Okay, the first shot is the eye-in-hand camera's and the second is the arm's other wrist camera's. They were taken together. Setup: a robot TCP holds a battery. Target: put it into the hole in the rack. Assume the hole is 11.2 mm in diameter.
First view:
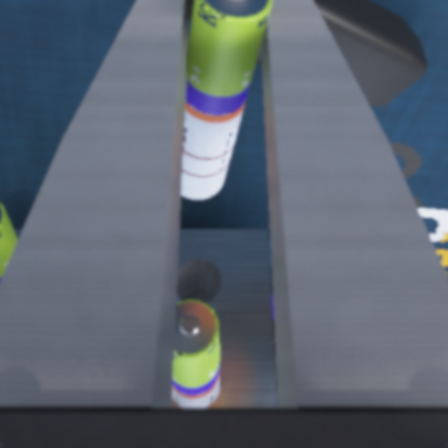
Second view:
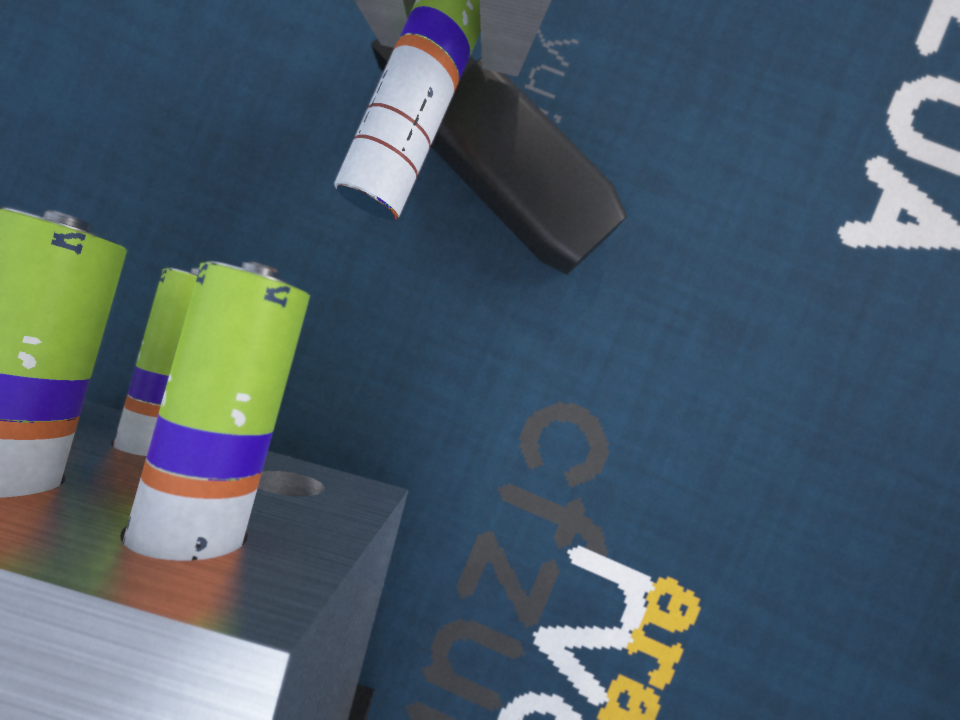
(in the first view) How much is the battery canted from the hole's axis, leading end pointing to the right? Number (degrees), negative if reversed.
-9
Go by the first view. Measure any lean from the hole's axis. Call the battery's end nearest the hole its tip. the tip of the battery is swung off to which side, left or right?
left
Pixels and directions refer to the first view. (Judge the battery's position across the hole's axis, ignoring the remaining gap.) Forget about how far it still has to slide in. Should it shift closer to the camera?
No
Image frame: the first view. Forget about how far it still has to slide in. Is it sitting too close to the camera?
Yes
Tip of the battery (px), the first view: (195, 175)
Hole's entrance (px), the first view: (197, 281)
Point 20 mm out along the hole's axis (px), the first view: (195, 237)
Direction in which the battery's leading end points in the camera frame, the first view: [-0.15, 0.70, 0.70]
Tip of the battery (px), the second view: (366, 203)
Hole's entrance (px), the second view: (288, 483)
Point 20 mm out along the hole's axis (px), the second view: (321, 359)
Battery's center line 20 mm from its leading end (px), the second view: (417, 87)
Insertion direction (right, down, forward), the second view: [-0.25, 0.97, -0.03]
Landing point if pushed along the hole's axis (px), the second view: (289, 486)
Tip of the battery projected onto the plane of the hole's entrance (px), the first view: (201, 287)
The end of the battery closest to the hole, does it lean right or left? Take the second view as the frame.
It leans left.
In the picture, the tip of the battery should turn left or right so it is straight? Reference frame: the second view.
right
